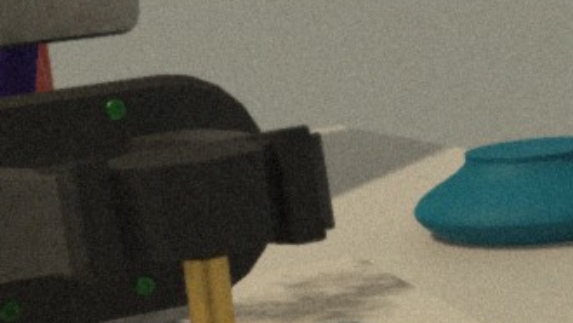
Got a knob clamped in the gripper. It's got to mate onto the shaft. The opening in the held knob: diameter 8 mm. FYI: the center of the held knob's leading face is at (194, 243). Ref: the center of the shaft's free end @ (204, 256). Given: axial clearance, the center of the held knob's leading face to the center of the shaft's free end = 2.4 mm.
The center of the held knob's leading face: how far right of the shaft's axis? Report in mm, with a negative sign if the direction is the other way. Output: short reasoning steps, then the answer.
Bottom at (194, 243), shaft at (204, 256)
Gap along the axis ≈ 2.4 mm
Pushed straight on, it lands at (196, 257)
Its miss has a component of 8.8 px left
Scale that way ≈ 5.85 px/mm
Offset = 8.8 / 5.85 = 1.5 mm
Answer: -1.5
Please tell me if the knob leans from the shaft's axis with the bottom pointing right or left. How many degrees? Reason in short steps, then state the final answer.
Bottom at (194, 243)
10 mm back along its center line: (186, 185)
If it were straight, that would be at (186, 185)
The difference has a component of 0.0 px left
At about 5.88 px/mm, that's 0.0 / 5.88 = 0.0 mm
Its top leans asin(0.0 / 10) = 0° that way
Answer: 0°
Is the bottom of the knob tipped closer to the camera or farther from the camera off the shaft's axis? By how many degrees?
0°
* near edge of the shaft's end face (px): (205, 260)
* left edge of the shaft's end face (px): (182, 259)
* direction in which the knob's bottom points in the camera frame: [0.13, 0.98, 0.13]
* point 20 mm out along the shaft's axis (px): (190, 140)
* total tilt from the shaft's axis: 0°
